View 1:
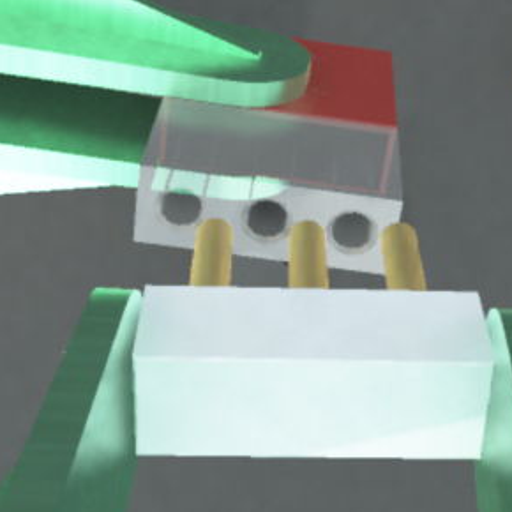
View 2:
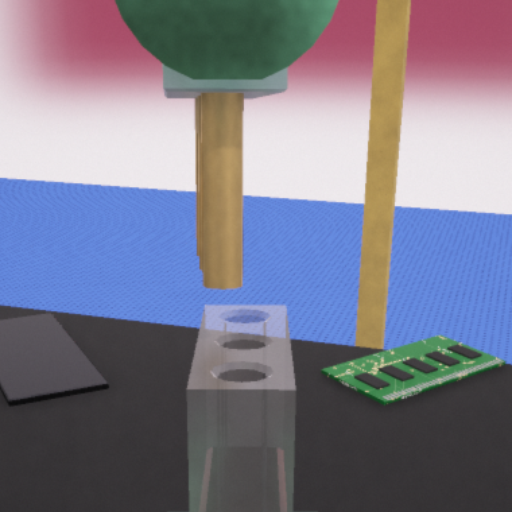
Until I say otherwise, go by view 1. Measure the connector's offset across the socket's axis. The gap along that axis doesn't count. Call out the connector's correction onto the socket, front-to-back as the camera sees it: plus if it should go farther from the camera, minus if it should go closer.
+3.4 mm
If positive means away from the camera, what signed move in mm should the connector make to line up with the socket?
+3.4 mm
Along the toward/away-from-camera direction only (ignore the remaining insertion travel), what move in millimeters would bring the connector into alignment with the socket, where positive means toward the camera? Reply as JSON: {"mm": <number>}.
{"mm": -3.4}
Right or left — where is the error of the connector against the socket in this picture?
Right
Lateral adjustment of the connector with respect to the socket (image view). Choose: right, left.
Left
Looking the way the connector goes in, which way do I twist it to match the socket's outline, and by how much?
Clockwise, 5°
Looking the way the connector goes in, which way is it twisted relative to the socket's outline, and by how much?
Counterclockwise, 5°
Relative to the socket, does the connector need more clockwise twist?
Yes.
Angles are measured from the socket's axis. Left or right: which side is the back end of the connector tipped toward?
Right
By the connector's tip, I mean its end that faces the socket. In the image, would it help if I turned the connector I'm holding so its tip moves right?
Yes
